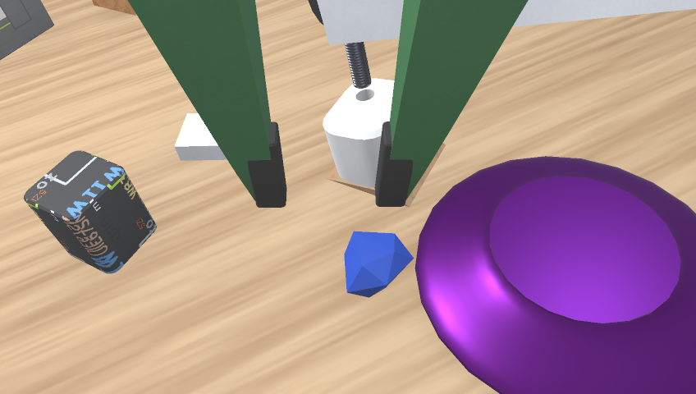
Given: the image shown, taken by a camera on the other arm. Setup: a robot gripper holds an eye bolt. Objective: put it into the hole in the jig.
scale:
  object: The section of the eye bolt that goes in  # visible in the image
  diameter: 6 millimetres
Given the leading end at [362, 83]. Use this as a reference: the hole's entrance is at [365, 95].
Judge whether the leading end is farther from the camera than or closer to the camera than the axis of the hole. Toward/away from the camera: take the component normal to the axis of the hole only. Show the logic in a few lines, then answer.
Leading end at [362, 83], hole at [365, 95]
Gap along the axis ≈ 9.2 mm
Pushed straight in, it lands at [368, 106]
Its miss has a component of 12.0 px closer to the camera
Scale that way ≈ 1.7 px/mm
Offset = 12.0 / 1.7 = 7.1 mm
Answer: closer

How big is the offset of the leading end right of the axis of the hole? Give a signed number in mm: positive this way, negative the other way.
+0.1

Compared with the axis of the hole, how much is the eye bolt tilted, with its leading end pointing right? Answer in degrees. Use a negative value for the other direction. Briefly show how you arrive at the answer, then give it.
Leading end at [362, 83]
10 mm back along its center line: [356, 56]
If it were straight, that would be at [356, 56]
The difference has a component of 0.7 px right
At about 3.26 px/mm, that's 0.7 / 3.26 = 0.2 mm
Its tail end leans asin(0.2 / 10) = 1° that way, so its leading end points left
Answer: -1
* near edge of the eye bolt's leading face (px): [363, 88]
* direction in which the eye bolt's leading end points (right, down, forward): [0.20, 0.70, 0.69]
